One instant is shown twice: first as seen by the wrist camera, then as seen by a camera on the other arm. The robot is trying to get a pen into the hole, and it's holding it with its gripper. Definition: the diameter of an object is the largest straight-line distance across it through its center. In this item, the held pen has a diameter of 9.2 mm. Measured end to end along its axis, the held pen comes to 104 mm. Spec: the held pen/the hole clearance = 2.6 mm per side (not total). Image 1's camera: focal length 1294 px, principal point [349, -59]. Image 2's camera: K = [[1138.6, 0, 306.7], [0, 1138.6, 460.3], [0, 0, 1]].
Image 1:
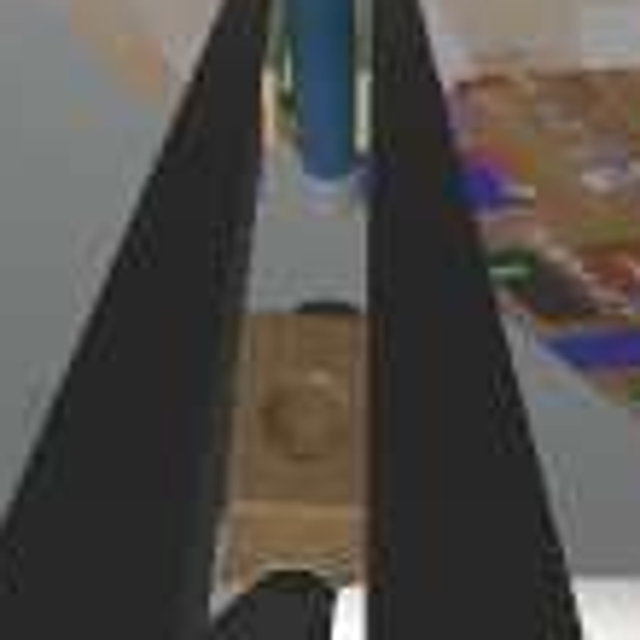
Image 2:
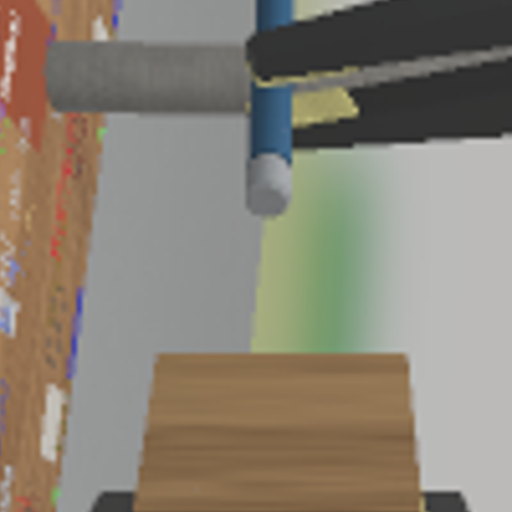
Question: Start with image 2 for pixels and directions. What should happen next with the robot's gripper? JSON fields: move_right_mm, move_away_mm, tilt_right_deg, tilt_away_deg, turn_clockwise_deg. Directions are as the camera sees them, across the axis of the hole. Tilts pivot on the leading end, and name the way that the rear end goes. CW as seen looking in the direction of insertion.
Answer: {"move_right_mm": 5.6, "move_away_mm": -0.2, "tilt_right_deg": 0, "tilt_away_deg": 7, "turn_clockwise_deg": 0}
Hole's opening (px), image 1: [305, 414]
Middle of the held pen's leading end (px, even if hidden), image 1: [333, 194]
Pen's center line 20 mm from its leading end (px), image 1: [328, 111]
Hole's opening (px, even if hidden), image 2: [293, 409]
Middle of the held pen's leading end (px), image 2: [267, 202]
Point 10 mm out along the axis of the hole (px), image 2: [294, 369]
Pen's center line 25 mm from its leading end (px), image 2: [270, 127]
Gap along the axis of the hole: 61 mm
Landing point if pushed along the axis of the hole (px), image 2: [258, 409]
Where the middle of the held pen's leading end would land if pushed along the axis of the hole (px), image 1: [307, 384]
